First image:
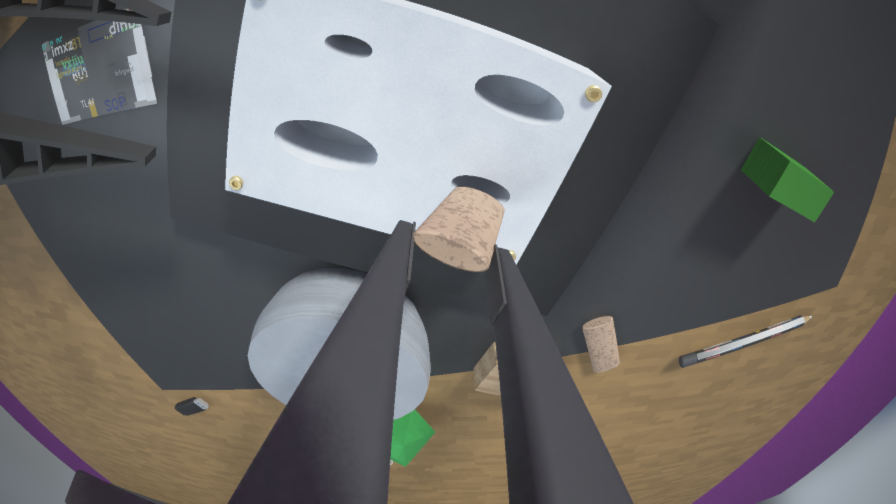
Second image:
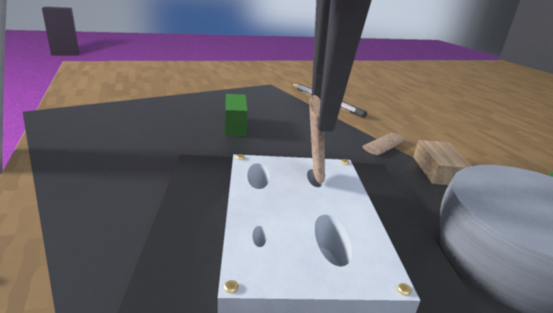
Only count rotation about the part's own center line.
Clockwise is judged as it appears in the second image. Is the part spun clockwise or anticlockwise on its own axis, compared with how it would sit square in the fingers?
clockwise
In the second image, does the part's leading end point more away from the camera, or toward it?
away
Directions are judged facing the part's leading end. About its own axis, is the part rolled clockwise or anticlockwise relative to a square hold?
anticlockwise
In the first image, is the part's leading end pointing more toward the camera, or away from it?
away
